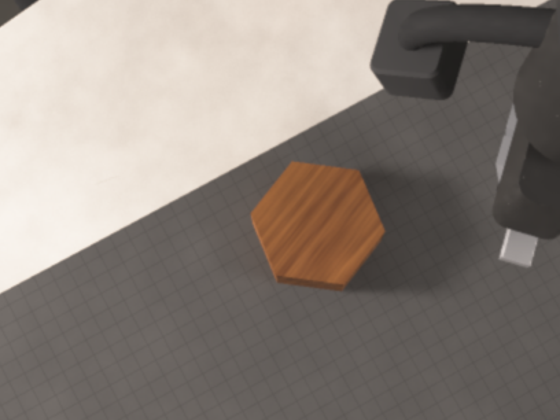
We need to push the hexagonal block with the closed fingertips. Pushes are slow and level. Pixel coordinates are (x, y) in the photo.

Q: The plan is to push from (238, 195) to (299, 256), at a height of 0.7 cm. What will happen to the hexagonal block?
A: It slides, and turns counterclockwise by about 35° (seen from above).
